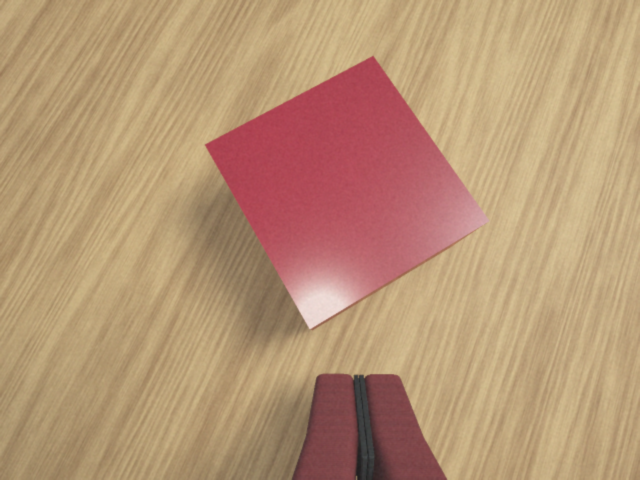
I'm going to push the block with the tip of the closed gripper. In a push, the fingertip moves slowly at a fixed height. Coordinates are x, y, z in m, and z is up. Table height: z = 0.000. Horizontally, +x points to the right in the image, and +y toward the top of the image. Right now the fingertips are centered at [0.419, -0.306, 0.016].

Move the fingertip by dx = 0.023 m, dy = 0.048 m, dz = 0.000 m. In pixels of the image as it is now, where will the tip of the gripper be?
[433, 219]

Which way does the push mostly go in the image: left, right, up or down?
up

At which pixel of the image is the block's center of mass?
[340, 202]

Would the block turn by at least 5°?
Yes
